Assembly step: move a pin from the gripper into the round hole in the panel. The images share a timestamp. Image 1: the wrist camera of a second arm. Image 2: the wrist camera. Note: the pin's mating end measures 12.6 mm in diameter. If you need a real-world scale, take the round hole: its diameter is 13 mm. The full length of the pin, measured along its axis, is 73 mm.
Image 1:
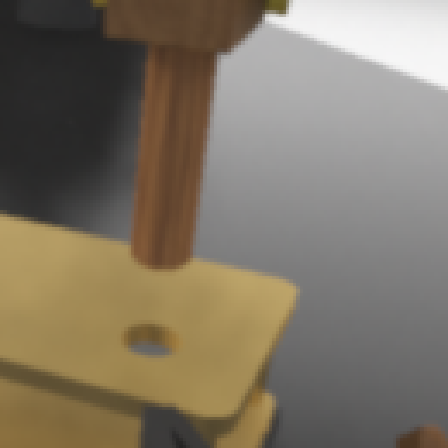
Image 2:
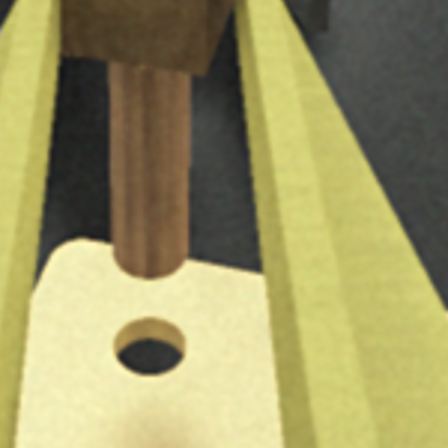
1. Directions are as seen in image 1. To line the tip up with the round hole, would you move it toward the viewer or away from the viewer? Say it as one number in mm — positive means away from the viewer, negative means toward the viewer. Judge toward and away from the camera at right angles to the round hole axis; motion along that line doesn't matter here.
0.0
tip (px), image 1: (160,259)
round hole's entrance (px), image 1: (151,339)
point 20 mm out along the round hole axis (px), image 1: (160,256)
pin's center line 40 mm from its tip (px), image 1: (182,61)
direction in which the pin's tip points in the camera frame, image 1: [-0.02, 0.82, 0.57]
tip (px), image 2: (149,257)
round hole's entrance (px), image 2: (149,345)
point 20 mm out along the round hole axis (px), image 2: (149,255)
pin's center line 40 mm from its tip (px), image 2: (149,55)
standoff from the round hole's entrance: 19.4 mm
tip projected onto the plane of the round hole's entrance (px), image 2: (149,345)
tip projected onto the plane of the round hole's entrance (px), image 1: (151,339)

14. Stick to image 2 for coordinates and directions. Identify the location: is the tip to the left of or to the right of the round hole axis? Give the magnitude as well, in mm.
0.0 mm

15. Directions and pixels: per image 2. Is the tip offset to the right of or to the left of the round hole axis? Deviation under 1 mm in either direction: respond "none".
none
